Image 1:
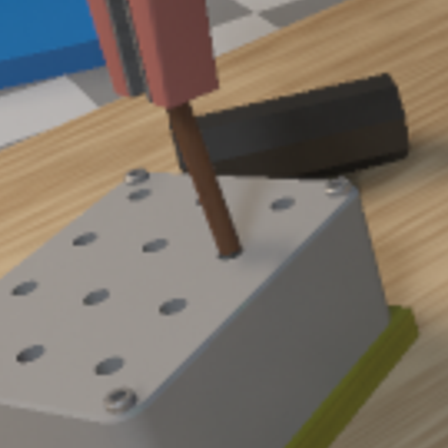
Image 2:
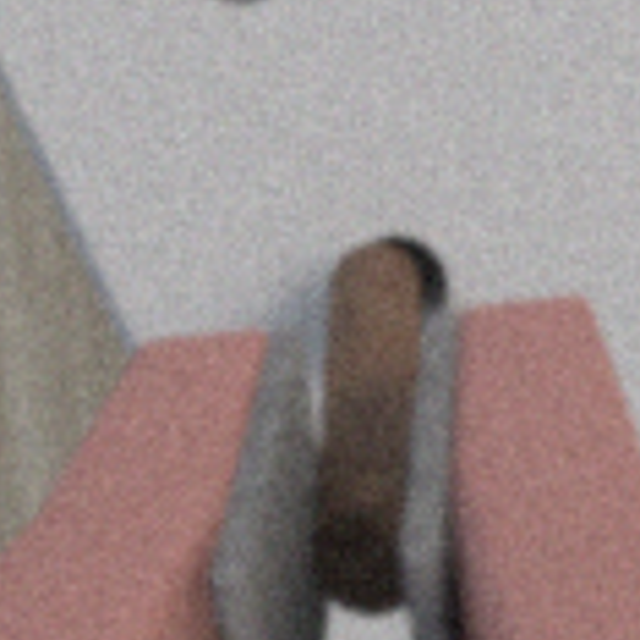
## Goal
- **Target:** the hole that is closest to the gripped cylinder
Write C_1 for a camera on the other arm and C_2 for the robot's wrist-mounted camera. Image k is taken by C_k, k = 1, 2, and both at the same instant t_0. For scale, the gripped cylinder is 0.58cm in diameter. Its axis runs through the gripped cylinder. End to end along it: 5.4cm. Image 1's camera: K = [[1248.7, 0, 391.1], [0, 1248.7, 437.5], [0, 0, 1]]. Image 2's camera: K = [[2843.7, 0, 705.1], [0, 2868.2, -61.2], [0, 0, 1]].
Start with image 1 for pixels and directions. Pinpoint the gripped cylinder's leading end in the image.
[230, 249]

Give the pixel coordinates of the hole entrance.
[230, 252]

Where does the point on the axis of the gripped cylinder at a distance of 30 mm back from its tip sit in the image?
[188, 133]

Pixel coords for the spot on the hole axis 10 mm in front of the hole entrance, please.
[218, 216]

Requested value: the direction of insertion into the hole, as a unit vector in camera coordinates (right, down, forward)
[0.21, 0.78, 0.59]

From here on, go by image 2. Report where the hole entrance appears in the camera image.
[396, 287]

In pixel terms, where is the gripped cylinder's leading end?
[373, 286]

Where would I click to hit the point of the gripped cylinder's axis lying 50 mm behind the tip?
[374, 530]

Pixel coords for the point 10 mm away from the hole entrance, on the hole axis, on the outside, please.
[386, 325]

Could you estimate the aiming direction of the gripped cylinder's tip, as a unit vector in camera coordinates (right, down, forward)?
[-0.12, -0.11, 0.99]

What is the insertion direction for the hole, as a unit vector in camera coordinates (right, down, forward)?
[-0.05, -0.11, 0.99]

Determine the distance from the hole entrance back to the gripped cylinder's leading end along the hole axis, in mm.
1 mm

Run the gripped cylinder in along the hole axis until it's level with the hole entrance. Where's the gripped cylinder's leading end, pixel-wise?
[374, 280]

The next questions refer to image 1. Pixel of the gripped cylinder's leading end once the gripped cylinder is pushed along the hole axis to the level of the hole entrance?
[232, 255]

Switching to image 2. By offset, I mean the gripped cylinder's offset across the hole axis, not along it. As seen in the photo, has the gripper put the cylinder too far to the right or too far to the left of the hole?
It has put it too far to the left.

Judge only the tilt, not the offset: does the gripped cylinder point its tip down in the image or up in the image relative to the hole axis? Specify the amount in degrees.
0 deg

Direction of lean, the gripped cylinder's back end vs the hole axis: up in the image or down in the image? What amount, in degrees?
0 deg

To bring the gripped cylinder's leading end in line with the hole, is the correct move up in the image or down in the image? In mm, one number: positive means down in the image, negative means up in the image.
0

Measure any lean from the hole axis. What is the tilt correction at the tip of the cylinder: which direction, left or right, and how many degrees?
Right, 4°

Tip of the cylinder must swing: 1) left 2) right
2

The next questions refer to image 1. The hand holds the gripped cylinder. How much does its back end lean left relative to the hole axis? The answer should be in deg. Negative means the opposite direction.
2
